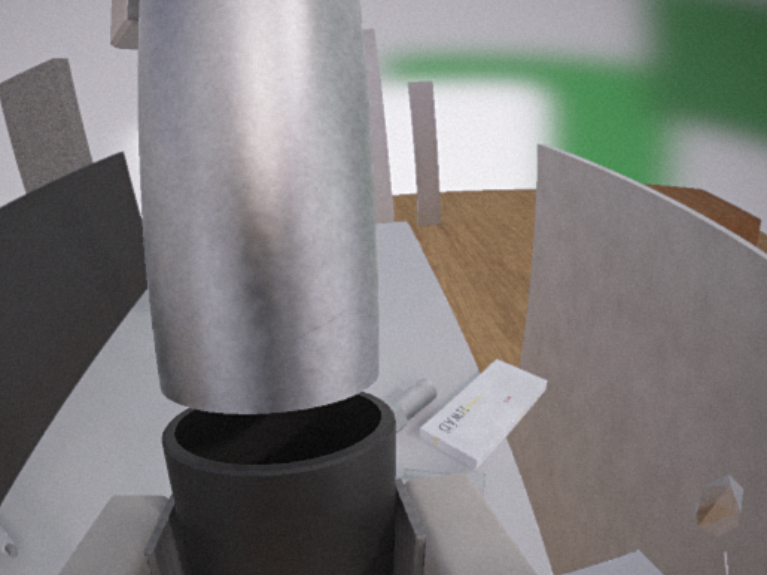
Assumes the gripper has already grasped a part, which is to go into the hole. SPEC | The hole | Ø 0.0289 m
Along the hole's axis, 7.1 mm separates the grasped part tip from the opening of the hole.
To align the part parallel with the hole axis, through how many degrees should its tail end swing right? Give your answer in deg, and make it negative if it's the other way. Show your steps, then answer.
Tip at (269, 372)
30 mm back along its center line: (255, 138)
If it were straight, that would be at (249, 140)
The difference has a component of 5.8 px right
At about 8.05 px/mm, that's 5.8 / 8.05 = 0.7 mm
Its tail end leans asin(0.7 / 30) = 1° that way, so its tip points left
Final answer: -1
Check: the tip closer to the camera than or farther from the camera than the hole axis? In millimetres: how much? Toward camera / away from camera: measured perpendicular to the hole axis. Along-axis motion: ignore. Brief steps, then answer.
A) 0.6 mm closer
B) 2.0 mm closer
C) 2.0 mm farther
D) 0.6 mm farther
Tip at (269, 372), hole at (277, 417)
Gap along the axis ≈ 7.1 mm
Pushed straight in, it lands at (274, 423)
Its miss has a component of 5.3 px closer to the camera
Scale that way ≈ 2.6 px/mm
Offset = 5.3 / 2.6 = 2.0 mm
Final answer: B
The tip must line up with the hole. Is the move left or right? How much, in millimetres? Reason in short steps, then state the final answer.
Tip at (269, 372), hole at (277, 417)
Gap along the axis ≈ 7.1 mm
Pushed straight in, it lands at (274, 423)
Its miss has a component of 3.5 px left
Scale that way ≈ 7.29 px/mm
Offset = 3.5 / 7.29 = 0.5 mm
Final answer: Right, 0.5 mm
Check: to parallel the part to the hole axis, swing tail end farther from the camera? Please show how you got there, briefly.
If it were straight, the part would be seen about 75° from end-on
It's seen about 73° from end-on
Its tail end leans 75 - 73 = 2° closer to the camera, so its tip points farther from the camera
Final answer: Yes
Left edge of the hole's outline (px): (176, 426)
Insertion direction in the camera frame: [0.08, 0.97, 0.23]
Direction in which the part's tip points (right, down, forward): [0.05, 0.96, 0.26]
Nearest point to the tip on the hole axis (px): (272, 368)
